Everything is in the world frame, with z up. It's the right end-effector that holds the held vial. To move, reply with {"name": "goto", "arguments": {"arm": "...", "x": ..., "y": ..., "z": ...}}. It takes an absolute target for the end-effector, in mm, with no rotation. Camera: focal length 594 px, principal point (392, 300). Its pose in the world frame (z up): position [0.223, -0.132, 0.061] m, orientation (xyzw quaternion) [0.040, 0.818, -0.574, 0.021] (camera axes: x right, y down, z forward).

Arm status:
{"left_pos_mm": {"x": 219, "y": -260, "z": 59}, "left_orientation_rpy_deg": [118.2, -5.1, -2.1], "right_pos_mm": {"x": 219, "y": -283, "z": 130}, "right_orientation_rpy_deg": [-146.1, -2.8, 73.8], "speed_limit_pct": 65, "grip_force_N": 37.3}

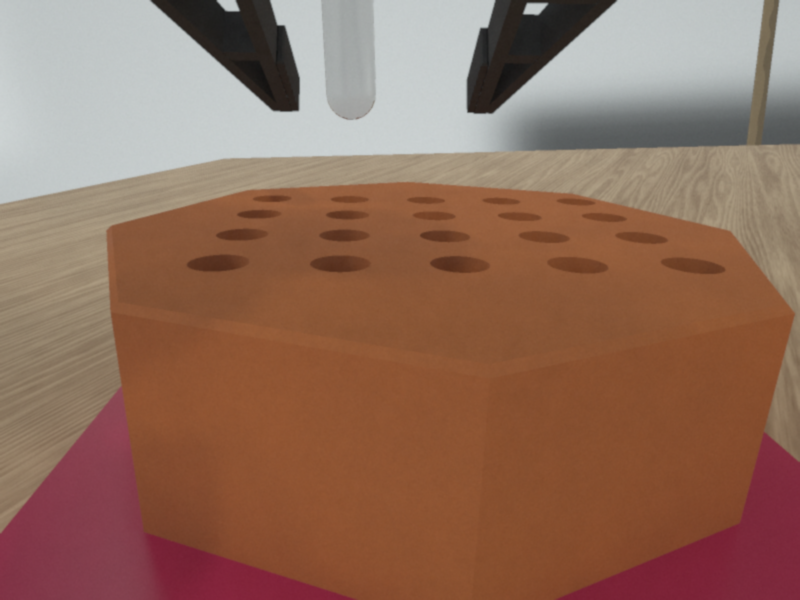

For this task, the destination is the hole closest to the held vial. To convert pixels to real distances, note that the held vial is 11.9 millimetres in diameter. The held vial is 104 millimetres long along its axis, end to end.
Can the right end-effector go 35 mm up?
{"name": "goto", "arguments": {"arm": "right", "x": 219, "y": -283, "z": 165}}
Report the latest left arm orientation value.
[118.2, -5.1, -2.1]
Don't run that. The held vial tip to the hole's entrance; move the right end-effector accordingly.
{"name": "goto", "arguments": {"arm": "right", "x": 224, "y": -283, "z": 102}}
